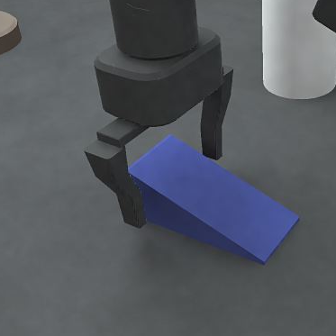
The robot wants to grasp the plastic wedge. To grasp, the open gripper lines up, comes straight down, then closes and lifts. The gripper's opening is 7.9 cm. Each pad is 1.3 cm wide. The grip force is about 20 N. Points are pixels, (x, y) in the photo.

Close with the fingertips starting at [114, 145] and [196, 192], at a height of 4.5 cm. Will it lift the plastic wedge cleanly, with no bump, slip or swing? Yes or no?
No
